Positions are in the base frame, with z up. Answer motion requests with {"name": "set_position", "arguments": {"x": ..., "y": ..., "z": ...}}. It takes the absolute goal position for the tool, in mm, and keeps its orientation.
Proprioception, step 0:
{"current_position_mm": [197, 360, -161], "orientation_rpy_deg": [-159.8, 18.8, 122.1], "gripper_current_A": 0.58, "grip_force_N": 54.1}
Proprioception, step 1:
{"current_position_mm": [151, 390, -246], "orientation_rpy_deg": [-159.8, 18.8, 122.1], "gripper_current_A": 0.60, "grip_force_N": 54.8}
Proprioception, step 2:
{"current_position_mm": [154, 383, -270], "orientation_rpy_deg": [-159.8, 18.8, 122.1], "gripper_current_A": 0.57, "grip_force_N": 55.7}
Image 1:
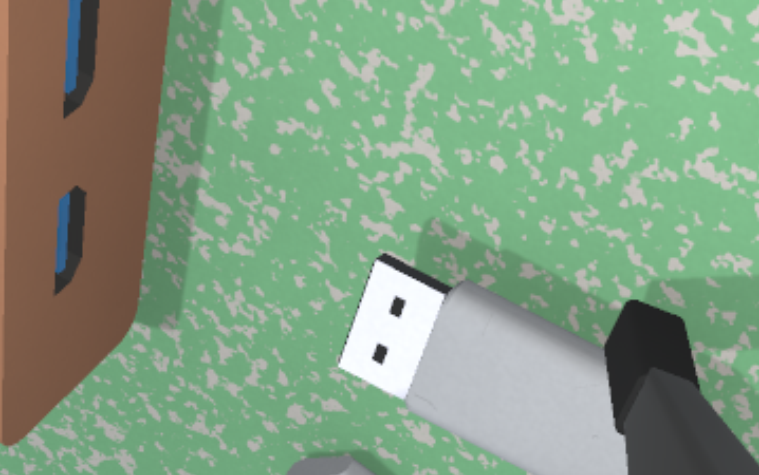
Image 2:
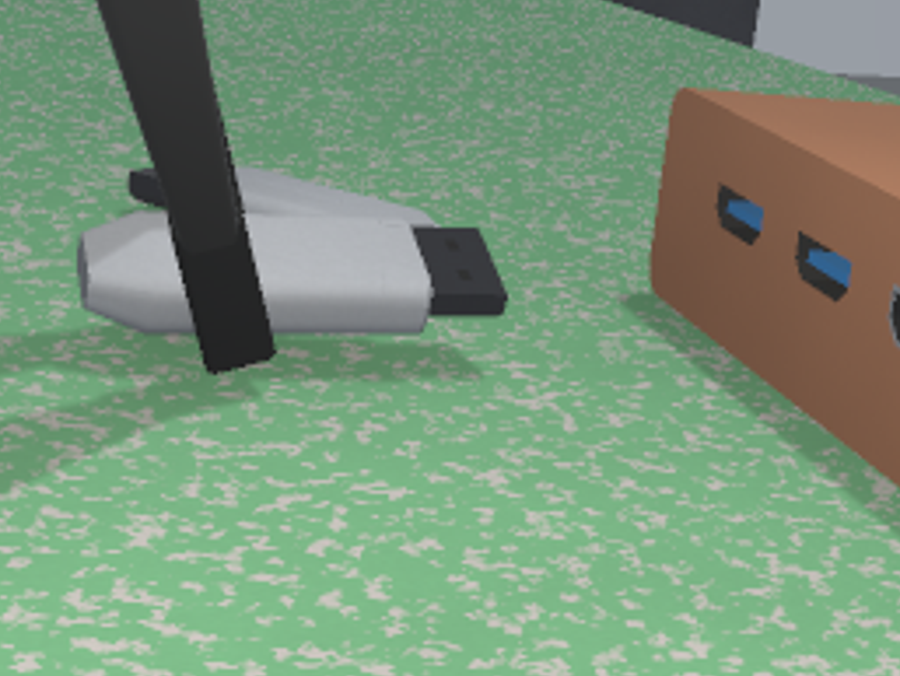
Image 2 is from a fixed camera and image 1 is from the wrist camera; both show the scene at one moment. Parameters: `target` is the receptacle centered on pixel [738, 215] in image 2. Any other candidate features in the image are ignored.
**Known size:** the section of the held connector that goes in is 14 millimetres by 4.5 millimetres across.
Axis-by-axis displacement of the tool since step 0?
[-43, 23, -109]

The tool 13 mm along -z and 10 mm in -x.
{"name": "set_position", "arguments": {"x": 144, "y": 383, "z": -283}}
